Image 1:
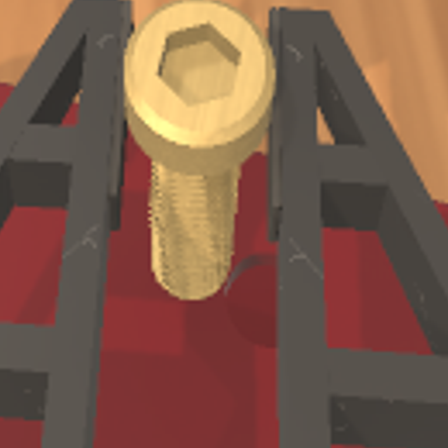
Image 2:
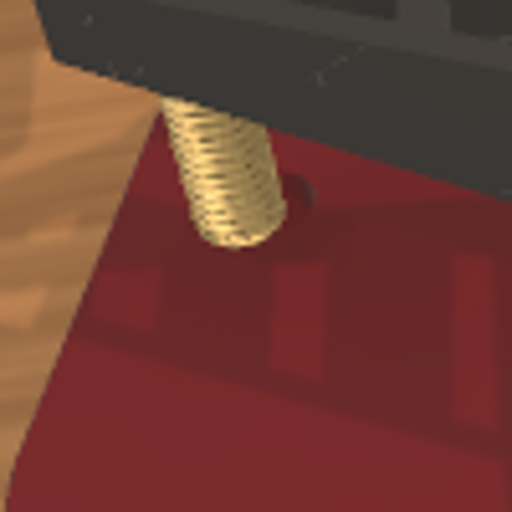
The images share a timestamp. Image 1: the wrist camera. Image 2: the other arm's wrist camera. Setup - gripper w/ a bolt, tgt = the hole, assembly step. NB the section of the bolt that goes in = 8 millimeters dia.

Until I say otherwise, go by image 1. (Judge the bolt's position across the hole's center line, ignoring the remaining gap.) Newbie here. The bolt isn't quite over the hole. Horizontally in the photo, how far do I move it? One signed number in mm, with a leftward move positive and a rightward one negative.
-7.9 mm
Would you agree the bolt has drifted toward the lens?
No
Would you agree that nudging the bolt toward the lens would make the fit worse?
No
